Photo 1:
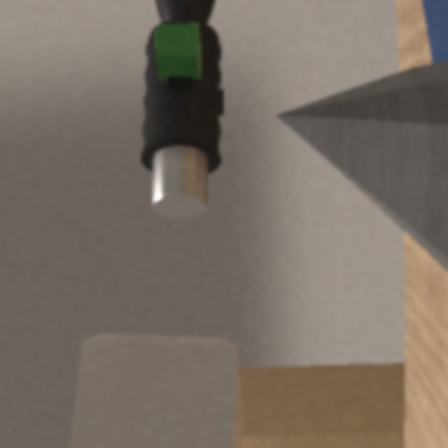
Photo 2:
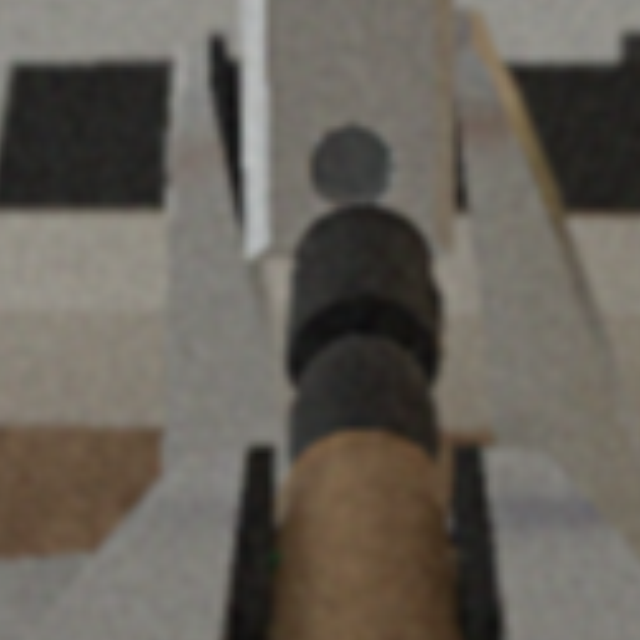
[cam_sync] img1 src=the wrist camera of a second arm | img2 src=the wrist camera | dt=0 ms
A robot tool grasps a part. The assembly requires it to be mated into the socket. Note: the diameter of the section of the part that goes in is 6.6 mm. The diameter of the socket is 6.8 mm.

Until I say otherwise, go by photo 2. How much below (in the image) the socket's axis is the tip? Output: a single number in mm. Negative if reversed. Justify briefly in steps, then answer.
Tip at (362, 243), socket at (352, 167)
Gap along the axis ≈ 19.0 mm
Pushed straight in, it lands at (352, 189)
Its miss has a component of 21.5 px down in the image
Scale that way ≈ 12.44 px/mm
Offset = 21.5 / 12.44 = 1.7 mm
=> 1.7
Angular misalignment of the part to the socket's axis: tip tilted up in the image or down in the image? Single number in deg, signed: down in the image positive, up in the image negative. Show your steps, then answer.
Tip at (362, 243)
50 mm back along its center line: (364, 537)
If it were straight, that would be at (407, 469)
The difference has a component of 68.0 px down in the image
At about 18.76 px/mm, that's 68.0 / 18.76 = 3.6 mm
Its back end leans asin(3.6 / 50) = 4° that way, so its tip points up in the image
=> -4
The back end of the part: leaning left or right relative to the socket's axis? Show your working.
Tip at (362, 243)
50 mm back along its center line: (364, 537)
If it were straight, that would be at (407, 469)
The difference has a component of 42.2 px left
At about 19.88 px/mm, that's 42.2 / 19.88 = 2.1 mm
Its back end leans asin(2.1 / 50) = 2° that way, so its tip points right
=> Left
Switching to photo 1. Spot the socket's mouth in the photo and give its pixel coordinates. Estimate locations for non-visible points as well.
(168, 357)
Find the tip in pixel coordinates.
(179, 206)
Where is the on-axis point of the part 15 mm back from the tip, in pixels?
(182, 102)
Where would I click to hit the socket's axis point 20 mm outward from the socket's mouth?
(181, 207)
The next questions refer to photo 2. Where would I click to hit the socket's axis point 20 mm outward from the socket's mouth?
(363, 222)
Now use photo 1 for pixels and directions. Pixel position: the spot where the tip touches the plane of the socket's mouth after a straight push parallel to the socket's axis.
(166, 351)
